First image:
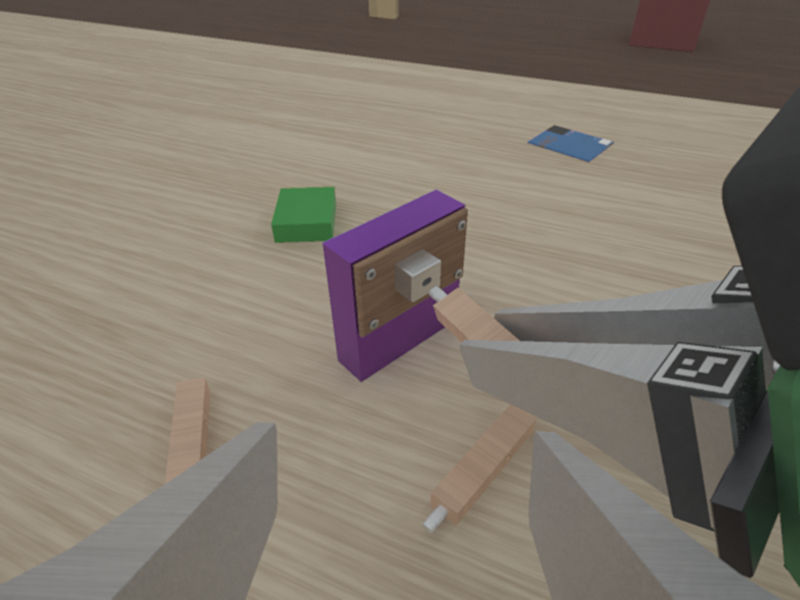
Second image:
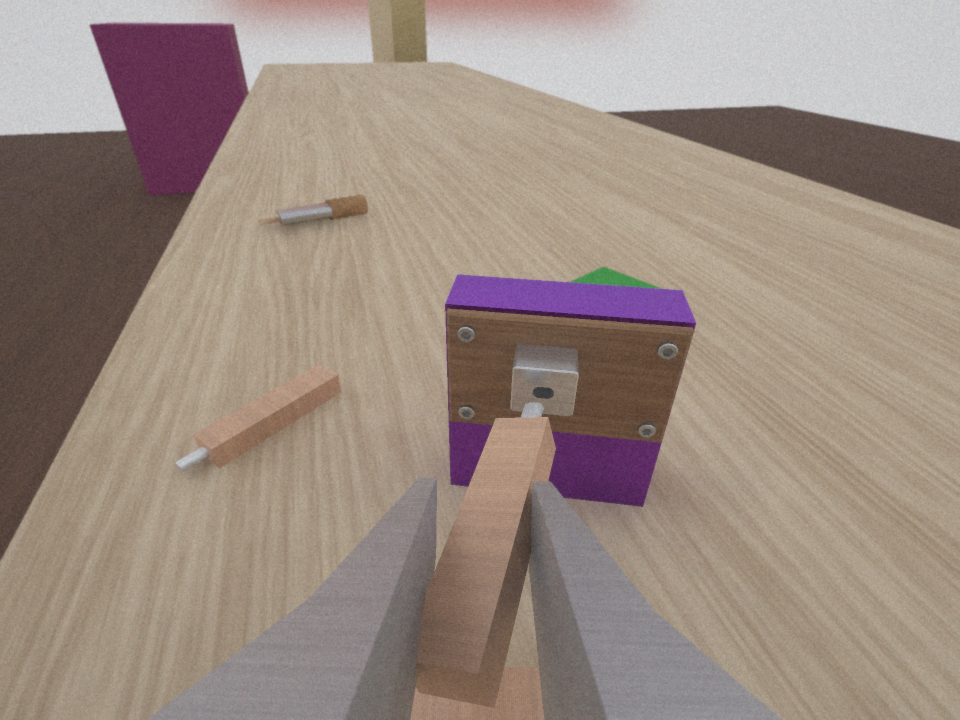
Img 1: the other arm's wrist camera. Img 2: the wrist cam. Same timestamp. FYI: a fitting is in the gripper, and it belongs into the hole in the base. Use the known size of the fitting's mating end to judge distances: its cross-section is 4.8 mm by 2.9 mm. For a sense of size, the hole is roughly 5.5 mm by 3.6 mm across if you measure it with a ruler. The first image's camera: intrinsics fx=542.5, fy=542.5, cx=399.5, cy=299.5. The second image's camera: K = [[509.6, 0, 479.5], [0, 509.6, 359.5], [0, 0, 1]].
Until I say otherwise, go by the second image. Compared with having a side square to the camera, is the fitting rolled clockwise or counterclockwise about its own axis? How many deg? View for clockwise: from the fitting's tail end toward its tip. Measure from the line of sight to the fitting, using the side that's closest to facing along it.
Counterclockwise, 26°

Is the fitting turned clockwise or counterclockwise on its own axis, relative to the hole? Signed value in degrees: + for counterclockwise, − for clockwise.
+16

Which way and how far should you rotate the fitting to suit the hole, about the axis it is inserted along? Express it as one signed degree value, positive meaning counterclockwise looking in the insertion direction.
-16°

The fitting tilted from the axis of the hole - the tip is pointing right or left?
Right

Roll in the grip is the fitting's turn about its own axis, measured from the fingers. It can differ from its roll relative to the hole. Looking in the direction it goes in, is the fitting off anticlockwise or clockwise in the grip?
anticlockwise

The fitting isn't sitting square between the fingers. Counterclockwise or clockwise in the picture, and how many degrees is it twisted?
Counterclockwise, 16°
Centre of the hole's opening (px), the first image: (426, 281)
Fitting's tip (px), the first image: (433, 290)
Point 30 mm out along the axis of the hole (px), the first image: (480, 317)
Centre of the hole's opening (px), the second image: (543, 392)
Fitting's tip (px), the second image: (534, 407)
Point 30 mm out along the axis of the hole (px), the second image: (538, 481)
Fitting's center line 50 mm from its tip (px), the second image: (476, 591)
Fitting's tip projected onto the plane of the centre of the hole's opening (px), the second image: (535, 392)
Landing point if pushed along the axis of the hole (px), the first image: (423, 283)

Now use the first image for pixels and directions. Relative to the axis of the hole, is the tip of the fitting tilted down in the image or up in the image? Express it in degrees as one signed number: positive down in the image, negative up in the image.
-7

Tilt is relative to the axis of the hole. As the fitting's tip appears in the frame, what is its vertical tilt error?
Tip tilted up

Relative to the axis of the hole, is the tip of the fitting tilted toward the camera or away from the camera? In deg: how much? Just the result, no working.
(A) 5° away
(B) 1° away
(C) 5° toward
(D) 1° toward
A

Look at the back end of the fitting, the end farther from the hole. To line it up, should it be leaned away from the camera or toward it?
Away
